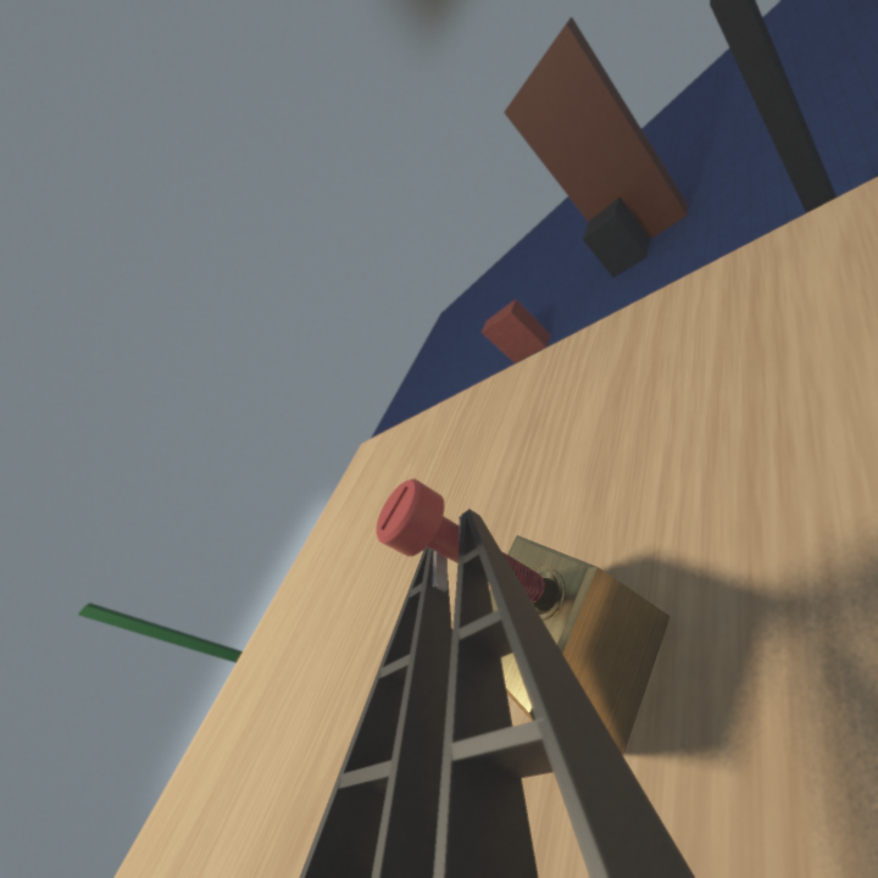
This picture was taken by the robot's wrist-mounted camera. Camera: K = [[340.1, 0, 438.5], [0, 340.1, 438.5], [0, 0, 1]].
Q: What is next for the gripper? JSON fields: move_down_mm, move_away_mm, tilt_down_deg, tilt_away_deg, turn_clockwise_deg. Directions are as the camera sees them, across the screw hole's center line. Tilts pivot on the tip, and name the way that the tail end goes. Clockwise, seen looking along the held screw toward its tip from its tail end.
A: {"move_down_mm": -0.1, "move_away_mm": 0.1, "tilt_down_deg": 0, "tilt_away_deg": 0, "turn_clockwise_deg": 0}
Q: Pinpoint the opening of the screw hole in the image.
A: (541,592)
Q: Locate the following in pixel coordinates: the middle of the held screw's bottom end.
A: (533,587)
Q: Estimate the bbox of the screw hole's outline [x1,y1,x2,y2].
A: [528, 576, 555, 609]
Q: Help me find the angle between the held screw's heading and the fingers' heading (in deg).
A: 90
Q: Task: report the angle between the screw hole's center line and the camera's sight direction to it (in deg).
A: 43
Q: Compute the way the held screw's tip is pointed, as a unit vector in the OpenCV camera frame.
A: [0.76, 0.54, 0.37]
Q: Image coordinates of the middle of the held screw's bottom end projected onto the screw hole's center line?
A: (533,587)
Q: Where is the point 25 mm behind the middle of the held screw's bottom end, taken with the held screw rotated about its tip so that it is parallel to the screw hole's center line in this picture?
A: (488,562)
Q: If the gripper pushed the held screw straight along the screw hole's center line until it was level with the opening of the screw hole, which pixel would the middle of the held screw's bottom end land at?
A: (541,592)
